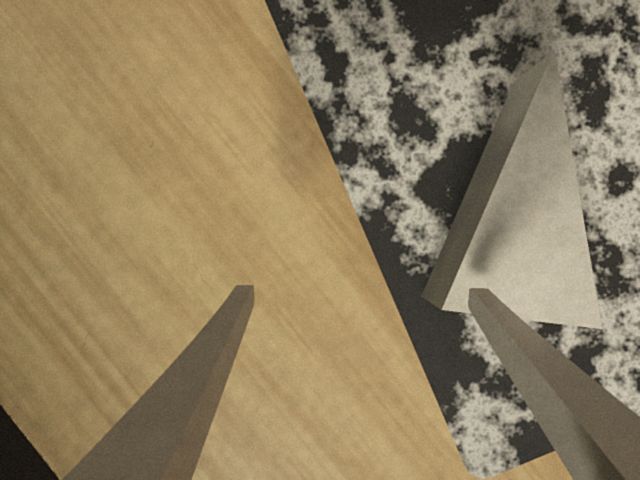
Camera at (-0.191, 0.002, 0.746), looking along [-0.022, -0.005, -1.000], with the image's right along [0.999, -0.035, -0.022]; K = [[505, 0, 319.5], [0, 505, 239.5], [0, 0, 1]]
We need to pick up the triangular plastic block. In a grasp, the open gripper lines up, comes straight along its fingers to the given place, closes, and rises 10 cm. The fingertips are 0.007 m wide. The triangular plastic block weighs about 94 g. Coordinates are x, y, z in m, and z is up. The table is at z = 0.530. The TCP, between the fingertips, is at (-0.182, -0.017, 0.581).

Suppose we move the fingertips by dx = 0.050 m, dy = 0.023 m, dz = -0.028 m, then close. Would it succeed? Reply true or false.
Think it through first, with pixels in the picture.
Open fingertips: (393, 220) and (579, 222)
Their height above the table: 0.023 m
Way in: clear.
The fingers overlap it by 0.018 m from their tips.
Width at the pads: 0.040 m
Once gripped, the pads press on it about 15° from head-on.
Weight: about 94 g
Center of mass: (511, 230)
The pads can hold that.
Answer: true

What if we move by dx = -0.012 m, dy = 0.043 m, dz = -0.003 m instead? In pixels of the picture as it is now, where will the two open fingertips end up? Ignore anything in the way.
(215, 164) and (425, 166)

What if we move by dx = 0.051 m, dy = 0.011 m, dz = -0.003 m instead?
(408, 254) and (622, 256)

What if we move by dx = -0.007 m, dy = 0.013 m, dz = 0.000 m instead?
(230, 256) and (444, 258)
